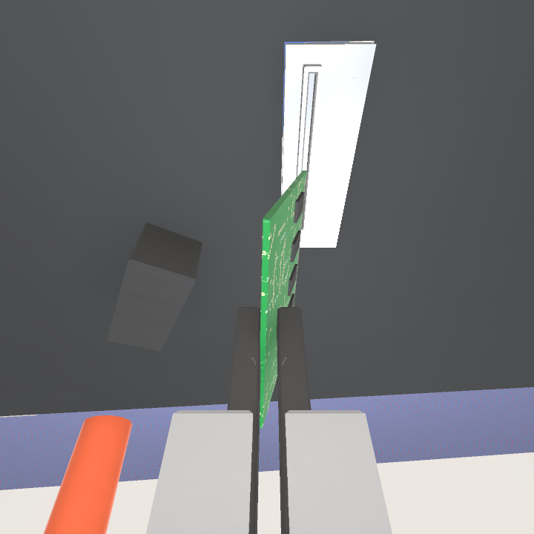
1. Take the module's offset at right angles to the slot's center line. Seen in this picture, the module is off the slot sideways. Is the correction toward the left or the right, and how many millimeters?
Toward the right, 9.8 mm

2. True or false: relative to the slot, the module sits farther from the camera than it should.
True

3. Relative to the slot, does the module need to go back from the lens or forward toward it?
Forward toward the lens, 20.8 mm.

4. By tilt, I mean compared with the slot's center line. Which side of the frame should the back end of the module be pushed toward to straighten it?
Right

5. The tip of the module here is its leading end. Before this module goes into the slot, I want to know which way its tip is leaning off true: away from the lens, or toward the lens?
Away from the lens

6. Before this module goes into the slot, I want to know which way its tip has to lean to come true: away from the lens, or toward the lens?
Toward the lens
